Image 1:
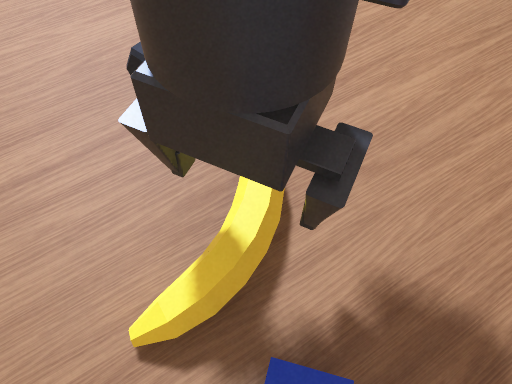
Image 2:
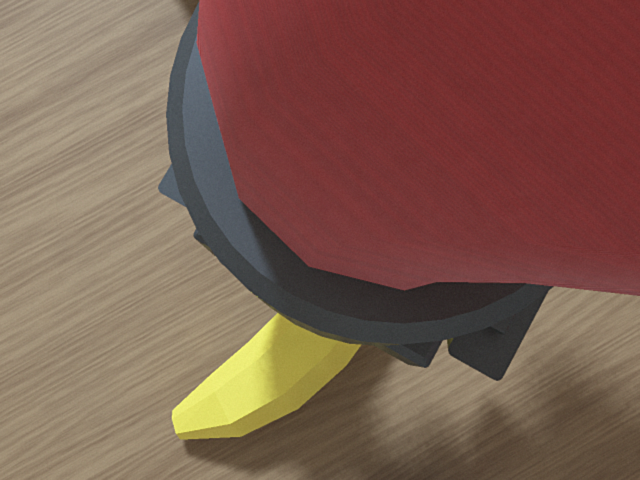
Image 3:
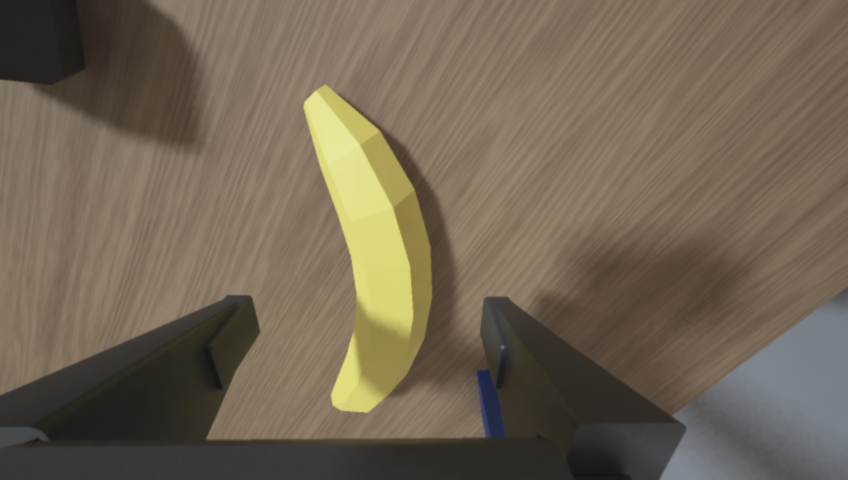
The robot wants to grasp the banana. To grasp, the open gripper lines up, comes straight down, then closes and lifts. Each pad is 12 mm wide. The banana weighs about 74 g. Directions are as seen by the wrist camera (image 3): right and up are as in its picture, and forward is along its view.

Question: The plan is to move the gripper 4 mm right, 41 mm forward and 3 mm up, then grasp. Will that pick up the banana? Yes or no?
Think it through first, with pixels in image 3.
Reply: Open fingertips: (314, 285) and (474, 286)
Their height above the table: 7 mm
Way in: clear.
The fingers overlap it by 20 mm from their tips.
Width at the pads: 32 mm
Once gripped, the pads press on it head-on.
Weight: about 74 g
Center of mass: (378, 293), 7 mm horizontally from the middle of where it's gripped
The pads can hold that.
Answer: Yes

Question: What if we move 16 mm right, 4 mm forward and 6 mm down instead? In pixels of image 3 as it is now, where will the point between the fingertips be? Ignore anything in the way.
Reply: (421, 330)

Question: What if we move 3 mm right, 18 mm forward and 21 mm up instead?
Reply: (386, 247)

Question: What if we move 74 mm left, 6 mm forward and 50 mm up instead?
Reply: (149, 159)

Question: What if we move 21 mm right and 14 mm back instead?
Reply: (438, 326)
